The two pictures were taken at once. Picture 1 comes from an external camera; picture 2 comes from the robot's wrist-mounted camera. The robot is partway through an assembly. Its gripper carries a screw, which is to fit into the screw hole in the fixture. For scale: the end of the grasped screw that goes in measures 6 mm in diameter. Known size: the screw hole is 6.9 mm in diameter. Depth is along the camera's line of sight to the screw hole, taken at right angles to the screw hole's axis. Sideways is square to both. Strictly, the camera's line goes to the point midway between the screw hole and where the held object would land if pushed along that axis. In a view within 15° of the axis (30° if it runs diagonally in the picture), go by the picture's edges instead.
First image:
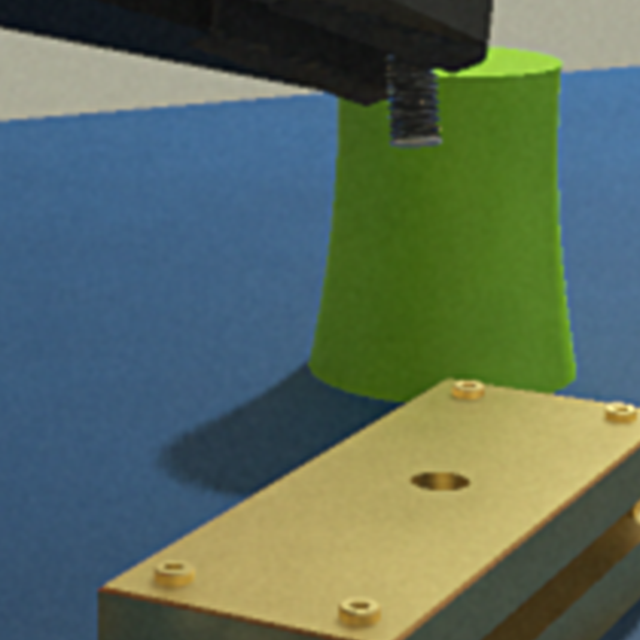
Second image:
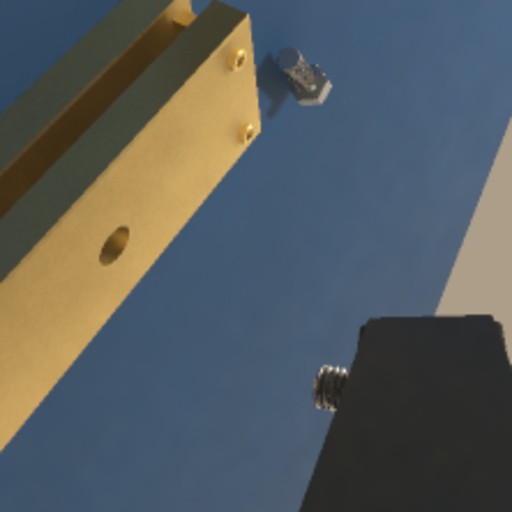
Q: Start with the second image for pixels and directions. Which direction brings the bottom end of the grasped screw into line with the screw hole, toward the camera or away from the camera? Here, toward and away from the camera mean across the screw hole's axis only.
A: Away
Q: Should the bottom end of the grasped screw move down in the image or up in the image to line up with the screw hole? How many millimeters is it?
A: Up, 3.1 mm
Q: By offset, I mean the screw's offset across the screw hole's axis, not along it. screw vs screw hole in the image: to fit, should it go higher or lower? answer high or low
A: high
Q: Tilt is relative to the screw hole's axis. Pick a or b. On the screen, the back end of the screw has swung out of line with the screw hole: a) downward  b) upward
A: b
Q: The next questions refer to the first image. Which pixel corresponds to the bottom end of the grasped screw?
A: (415,144)
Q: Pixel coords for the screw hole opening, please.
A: (440,481)
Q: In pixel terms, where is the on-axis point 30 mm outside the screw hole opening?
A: (446,221)
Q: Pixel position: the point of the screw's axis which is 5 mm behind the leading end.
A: (413,99)
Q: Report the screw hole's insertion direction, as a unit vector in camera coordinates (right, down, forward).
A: [-0.02, 0.99, 0.10]
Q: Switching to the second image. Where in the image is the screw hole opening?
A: (114,245)
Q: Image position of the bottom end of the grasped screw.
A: (319,385)
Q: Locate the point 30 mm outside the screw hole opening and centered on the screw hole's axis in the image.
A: (280,337)
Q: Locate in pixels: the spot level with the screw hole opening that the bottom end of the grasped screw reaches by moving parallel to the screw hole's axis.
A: (94,259)
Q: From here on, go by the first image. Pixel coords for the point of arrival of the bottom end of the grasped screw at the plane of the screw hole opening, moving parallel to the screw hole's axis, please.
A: (407,488)
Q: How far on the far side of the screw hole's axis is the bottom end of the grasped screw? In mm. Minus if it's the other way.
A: -2.8
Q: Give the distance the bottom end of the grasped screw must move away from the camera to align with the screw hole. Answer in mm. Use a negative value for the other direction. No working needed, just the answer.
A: +2.8
